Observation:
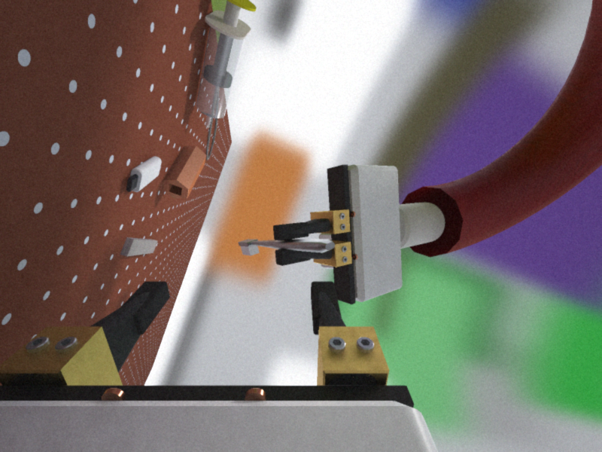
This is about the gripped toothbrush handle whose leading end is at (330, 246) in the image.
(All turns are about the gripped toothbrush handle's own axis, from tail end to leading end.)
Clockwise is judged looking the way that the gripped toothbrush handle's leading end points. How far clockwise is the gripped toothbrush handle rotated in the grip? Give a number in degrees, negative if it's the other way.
+9.1
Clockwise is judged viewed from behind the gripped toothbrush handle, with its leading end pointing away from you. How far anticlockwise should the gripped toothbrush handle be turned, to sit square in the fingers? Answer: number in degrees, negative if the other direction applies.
+9.1
